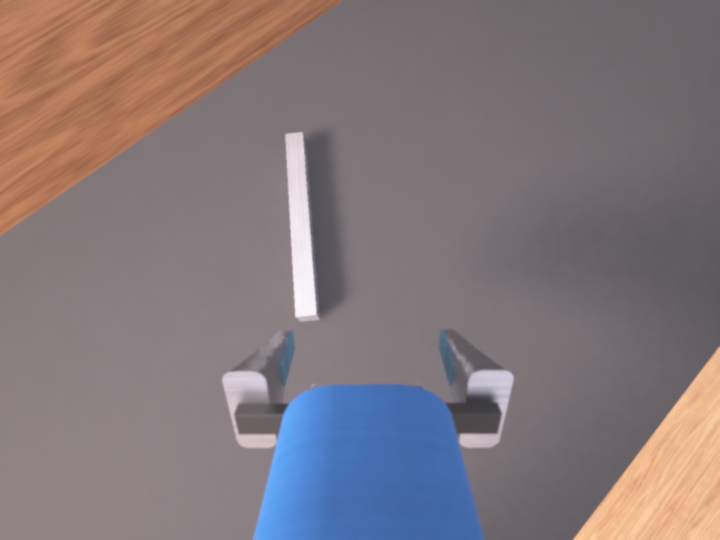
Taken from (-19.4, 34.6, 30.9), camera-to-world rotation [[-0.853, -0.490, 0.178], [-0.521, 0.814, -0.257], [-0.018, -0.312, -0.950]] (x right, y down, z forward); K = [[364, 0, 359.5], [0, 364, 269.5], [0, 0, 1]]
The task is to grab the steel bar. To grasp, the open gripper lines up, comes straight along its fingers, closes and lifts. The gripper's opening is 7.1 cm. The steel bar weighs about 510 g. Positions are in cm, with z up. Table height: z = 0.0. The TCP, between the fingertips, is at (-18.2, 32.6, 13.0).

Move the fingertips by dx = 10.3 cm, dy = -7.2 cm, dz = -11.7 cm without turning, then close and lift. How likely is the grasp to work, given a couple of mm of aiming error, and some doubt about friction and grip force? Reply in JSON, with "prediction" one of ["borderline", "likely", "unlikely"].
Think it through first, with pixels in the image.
Open fingertips: (269, 226) and (349, 226)
Their height above the table: 1.4 cm
Way in: clear.
The fingers overlap it by 1.8 cm from their tips.
Width at the pads: 1.8 cm
Once gripped, the pads press on it head-on.
Weight: about 510 g
Center of mass: (301, 222)
The pads can hold that.
Answer: {"prediction": "likely"}

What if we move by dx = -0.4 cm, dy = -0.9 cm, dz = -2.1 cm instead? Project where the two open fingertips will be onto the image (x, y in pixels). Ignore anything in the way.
(316, 334) and (446, 333)

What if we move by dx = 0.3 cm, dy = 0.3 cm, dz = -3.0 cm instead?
(297, 347) and (422, 346)

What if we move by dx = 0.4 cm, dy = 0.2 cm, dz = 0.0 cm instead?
(285, 338) and (430, 337)

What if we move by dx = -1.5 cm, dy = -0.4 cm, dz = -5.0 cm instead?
(333, 357) and (449, 357)
